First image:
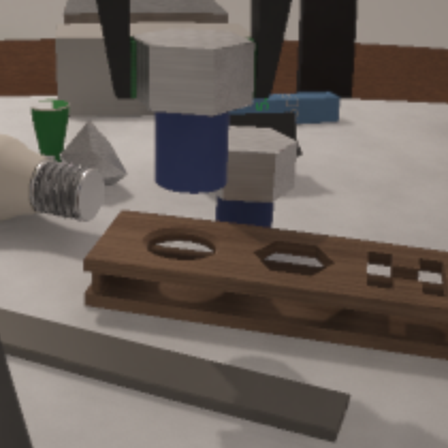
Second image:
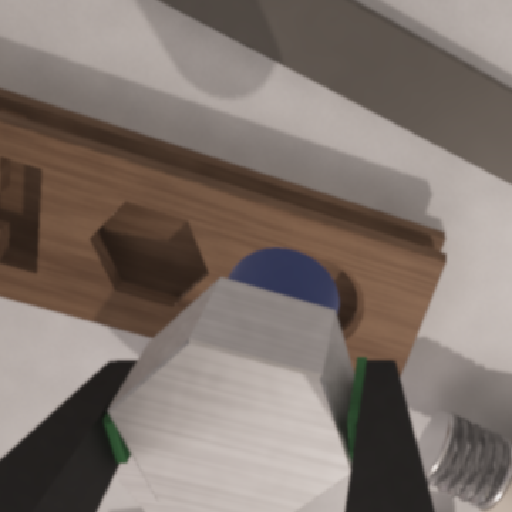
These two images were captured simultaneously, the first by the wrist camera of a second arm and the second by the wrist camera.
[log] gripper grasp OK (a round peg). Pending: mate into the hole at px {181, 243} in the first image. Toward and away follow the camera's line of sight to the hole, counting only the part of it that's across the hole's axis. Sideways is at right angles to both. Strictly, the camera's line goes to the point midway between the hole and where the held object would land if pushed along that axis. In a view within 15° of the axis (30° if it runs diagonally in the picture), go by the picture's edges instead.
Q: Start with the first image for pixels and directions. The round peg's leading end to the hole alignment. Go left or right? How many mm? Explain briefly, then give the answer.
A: Tip at (190, 180), hole at (181, 243)
Gap along the axis ≈ 33.3 mm
Pushed straight in, it lands at (187, 264)
Its miss has a component of 6.6 px right
Scale that way ≈ 2.58 px/mm
Offset = 6.6 / 2.58 = 2.6 mm
=> left, 2.6 mm

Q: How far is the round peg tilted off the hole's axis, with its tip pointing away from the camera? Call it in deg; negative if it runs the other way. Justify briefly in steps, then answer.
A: If it were straight, the round peg would be seen about 70° from end-on
It's seen about 70° from end-on
Its back end leans 70 - 70 = 0°
=> 0

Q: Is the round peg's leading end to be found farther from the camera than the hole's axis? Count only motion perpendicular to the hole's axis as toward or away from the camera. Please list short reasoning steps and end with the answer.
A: The first image: tip at (190, 180), hole at (181, 243)
The second image: tip at (282, 299), hole at (309, 303)
Let g be the gap along the axis, d the offset away from the first image's camera, and s the offset to the right in the first image
s ≈ 2.6 mm
In the first image it looks 22.4 mm out along the axis: 0.91 g + 0.41 d = 22.4
In the second image it looks 0.8 mm out along the axis: 0.51 g + 0.85 d + 0.16 s = 0.8
Solving: g = 33.5 mm, d = -19.6 mm
=> no

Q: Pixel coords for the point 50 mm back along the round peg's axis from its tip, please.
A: (192, 42)

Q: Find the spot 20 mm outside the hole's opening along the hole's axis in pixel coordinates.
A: (183, 195)

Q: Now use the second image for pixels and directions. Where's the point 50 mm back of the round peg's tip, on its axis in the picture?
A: (236, 437)

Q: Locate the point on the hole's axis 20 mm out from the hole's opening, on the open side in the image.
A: (298, 340)

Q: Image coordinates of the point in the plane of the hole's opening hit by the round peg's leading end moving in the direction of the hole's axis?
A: (303, 240)
